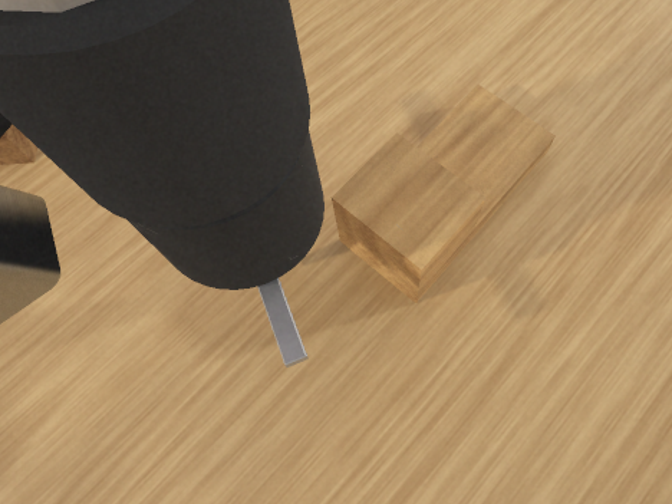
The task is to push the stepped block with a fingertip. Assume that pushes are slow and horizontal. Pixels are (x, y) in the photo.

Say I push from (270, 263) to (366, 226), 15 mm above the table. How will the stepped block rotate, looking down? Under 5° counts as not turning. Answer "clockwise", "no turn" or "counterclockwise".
no turn
